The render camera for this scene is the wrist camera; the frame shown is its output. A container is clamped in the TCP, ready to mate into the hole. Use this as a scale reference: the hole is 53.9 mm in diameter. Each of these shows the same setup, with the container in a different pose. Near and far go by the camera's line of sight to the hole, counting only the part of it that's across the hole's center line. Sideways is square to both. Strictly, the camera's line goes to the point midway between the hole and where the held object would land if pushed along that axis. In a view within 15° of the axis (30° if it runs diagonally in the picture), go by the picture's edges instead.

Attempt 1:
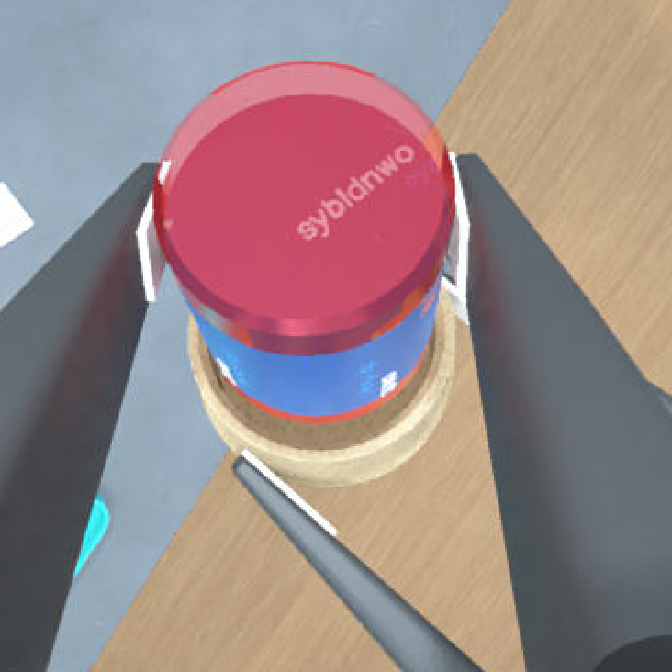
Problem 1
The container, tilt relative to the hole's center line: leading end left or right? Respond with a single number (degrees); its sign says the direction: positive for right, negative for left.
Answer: 0
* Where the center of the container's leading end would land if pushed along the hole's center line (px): (320, 328)
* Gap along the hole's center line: 9.5 mm

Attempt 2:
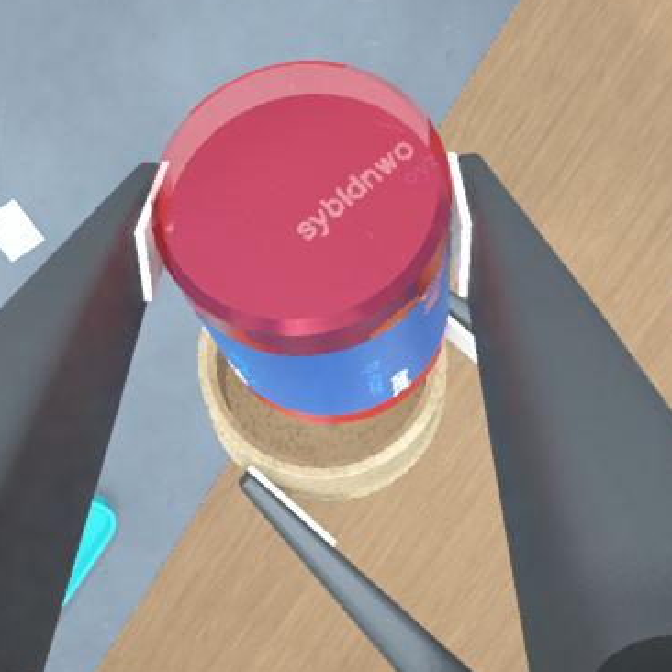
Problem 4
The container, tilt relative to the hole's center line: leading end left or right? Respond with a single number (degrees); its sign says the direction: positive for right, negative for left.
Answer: +4
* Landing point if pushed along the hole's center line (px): (337, 352)
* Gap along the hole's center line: 28.6 mm

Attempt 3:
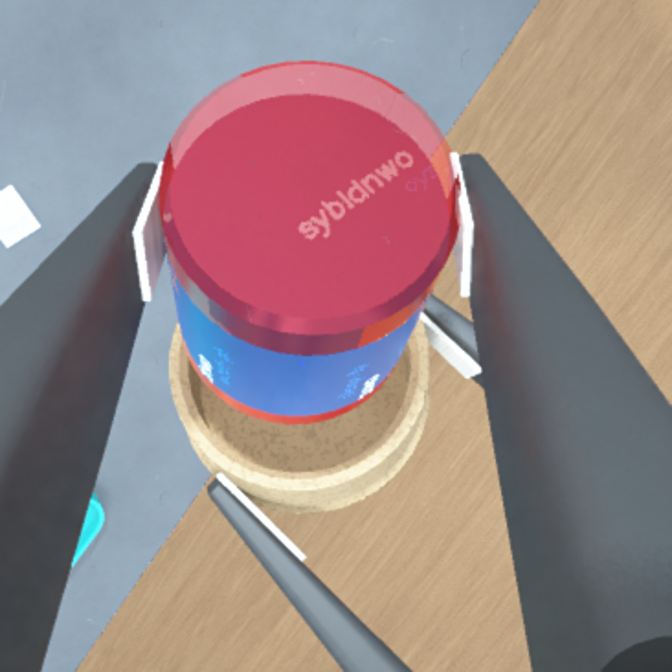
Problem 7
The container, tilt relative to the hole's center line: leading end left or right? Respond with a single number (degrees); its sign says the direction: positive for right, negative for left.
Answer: -6
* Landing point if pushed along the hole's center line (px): (297, 340)
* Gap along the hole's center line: 17.7 mm

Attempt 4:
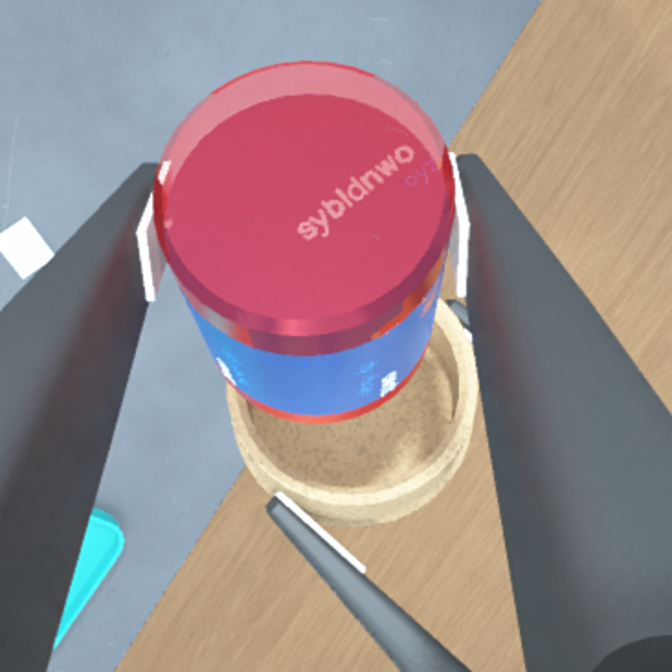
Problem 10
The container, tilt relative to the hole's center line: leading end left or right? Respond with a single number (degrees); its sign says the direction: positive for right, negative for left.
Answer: 0
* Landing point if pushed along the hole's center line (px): (322, 355)
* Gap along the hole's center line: 29.6 mm

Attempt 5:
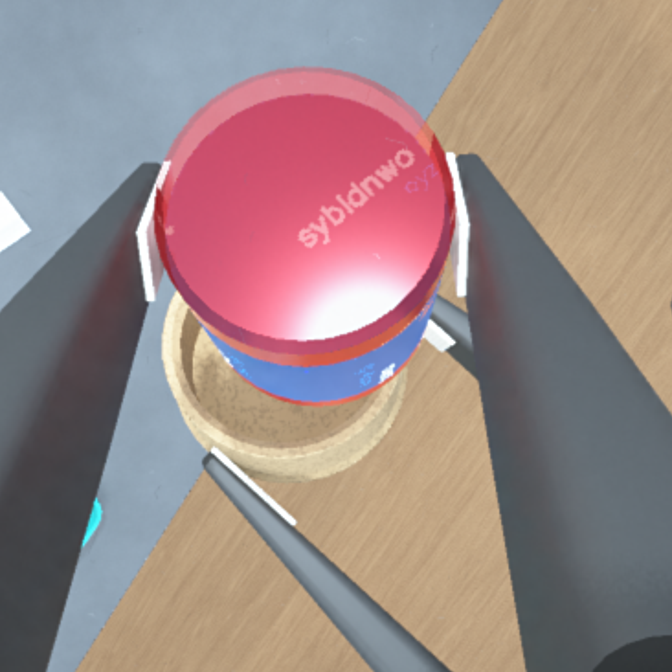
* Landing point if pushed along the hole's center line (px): (323, 338)
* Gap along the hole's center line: 31.2 mm

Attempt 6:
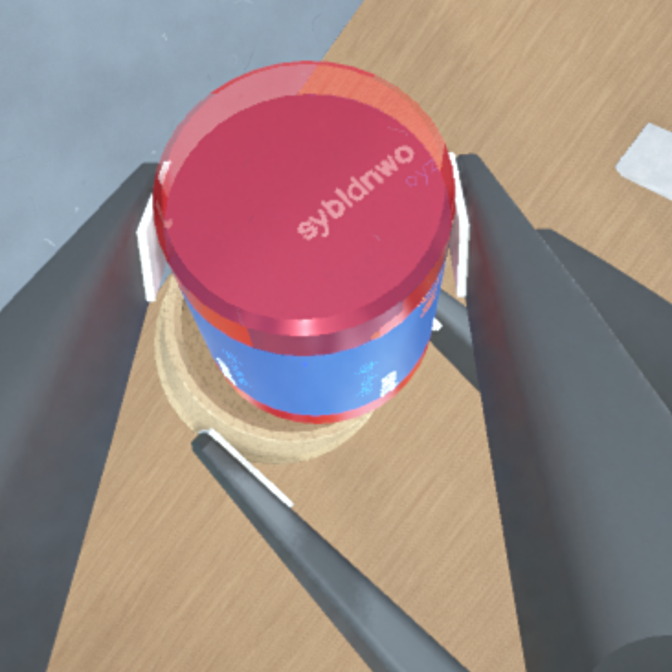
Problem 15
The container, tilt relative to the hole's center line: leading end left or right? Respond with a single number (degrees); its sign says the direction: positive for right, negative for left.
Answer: +13
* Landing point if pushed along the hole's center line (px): (297, 347)
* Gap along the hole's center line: 28.1 mm

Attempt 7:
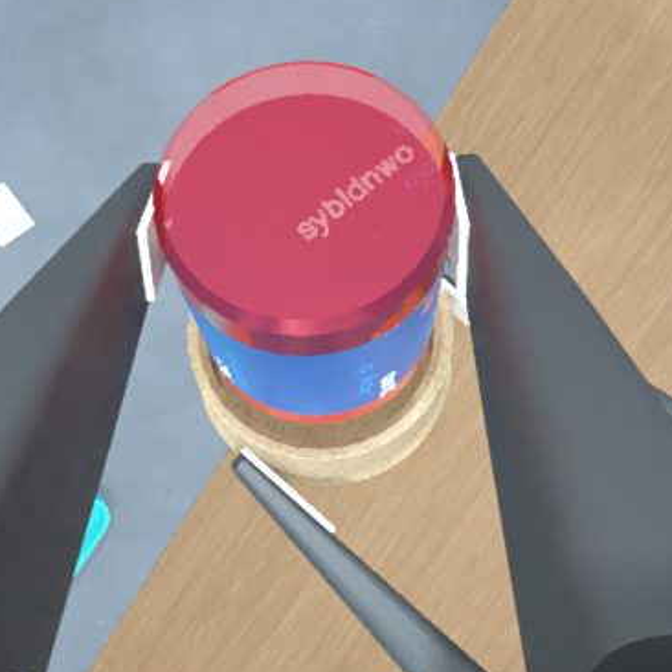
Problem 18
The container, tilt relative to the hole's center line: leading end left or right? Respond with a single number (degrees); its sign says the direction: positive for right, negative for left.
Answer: 0
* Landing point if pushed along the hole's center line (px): (319, 331)
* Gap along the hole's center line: 11.4 mm

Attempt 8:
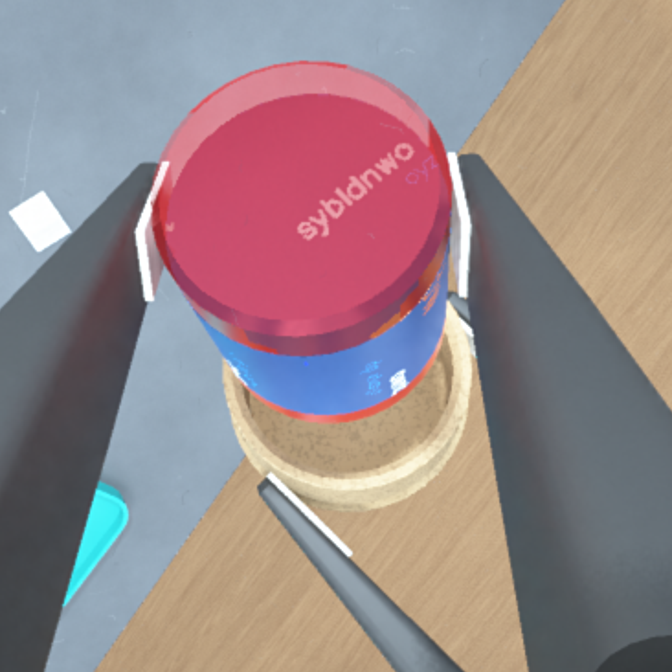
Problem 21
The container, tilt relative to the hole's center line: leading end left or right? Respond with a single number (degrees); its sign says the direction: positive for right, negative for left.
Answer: +3
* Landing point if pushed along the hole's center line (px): (335, 355)
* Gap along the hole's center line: 31.0 mm
